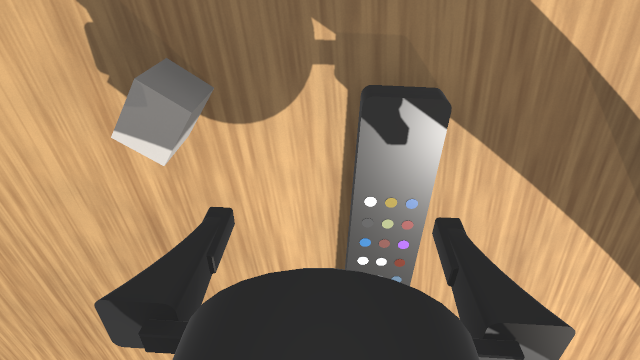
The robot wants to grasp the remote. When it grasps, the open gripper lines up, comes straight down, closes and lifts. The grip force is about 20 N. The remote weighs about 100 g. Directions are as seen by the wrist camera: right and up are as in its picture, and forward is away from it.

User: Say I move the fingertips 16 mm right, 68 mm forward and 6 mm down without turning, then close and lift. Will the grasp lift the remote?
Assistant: Yes
